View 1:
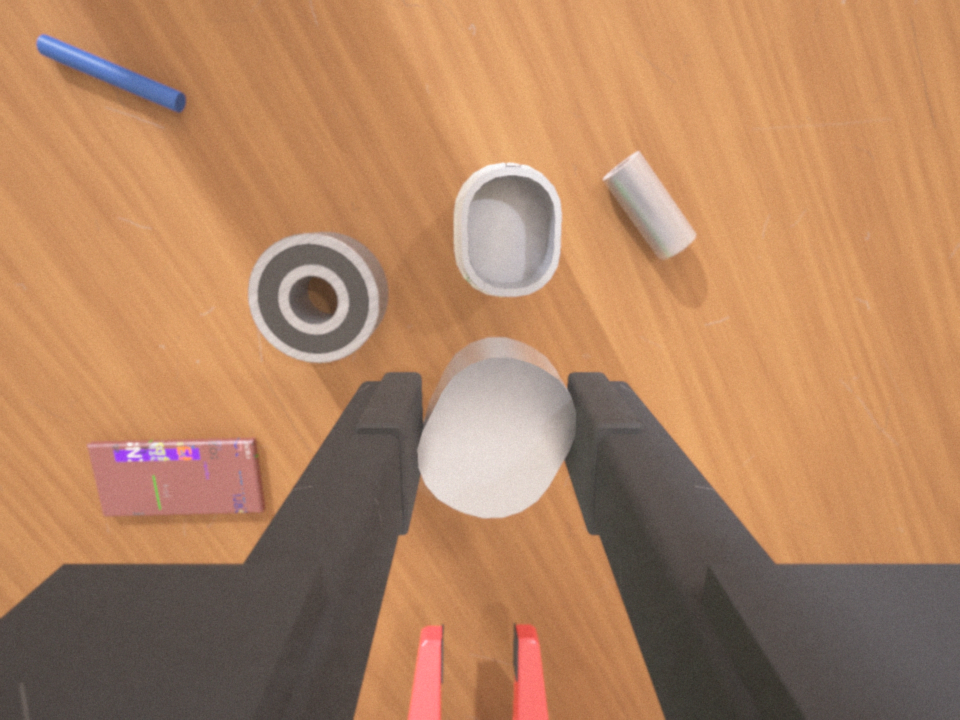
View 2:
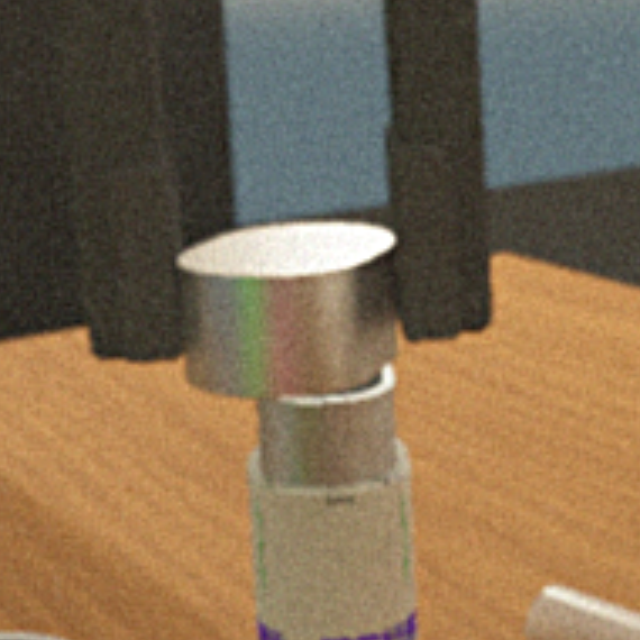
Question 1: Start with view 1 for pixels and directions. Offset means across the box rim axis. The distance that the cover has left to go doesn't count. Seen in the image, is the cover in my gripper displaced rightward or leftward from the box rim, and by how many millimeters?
Leftward, 4.2 mm
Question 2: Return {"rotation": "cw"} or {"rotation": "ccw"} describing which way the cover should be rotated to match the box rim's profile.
{"rotation": "ccw"}
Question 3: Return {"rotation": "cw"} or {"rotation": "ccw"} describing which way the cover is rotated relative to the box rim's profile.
{"rotation": "cw"}
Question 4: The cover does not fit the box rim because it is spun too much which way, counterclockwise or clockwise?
clockwise
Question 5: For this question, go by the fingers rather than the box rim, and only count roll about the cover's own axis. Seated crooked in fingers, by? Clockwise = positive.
+26°
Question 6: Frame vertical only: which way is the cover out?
Toward the bottom
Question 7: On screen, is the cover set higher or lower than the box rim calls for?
lower
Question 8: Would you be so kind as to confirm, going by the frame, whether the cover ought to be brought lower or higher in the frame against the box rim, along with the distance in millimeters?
Higher, 34.9 mm
